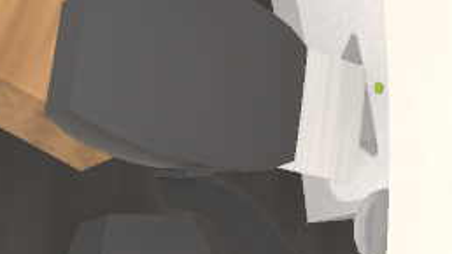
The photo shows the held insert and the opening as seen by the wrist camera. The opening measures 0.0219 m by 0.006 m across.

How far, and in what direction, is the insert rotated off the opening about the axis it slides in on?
11.4 degrees clockwise
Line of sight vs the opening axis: 43.1 degrees
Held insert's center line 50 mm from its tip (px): (95, 59)
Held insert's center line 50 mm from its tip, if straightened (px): (107, 125)
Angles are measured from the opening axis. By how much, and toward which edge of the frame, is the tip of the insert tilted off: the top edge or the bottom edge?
11.2° toward the bottom edge
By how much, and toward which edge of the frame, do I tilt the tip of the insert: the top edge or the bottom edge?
11.2° toward the top edge
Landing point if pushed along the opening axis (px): (360, 126)
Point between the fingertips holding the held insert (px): (165, 82)
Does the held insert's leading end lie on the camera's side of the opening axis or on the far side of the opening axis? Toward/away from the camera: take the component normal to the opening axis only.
Camera's side
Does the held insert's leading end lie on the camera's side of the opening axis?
Yes
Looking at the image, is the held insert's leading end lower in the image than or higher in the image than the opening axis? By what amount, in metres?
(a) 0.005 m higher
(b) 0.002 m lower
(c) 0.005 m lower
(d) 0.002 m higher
c
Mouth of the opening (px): (355, 97)
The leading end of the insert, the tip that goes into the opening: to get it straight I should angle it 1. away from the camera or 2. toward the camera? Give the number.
1
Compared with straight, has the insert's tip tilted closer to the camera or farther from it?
Closer to the camera.
